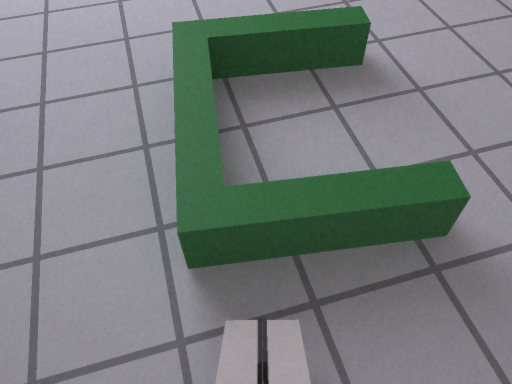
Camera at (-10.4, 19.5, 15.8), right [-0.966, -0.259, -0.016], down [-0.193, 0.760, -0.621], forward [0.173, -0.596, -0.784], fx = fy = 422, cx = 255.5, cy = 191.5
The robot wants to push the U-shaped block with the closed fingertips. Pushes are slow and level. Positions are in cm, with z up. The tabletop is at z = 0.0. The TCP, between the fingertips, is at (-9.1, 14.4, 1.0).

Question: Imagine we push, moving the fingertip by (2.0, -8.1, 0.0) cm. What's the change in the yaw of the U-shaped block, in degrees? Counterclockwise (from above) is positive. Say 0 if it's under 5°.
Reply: 0

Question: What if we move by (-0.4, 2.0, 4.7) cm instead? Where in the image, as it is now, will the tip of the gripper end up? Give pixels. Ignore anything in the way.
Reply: (257, 349)
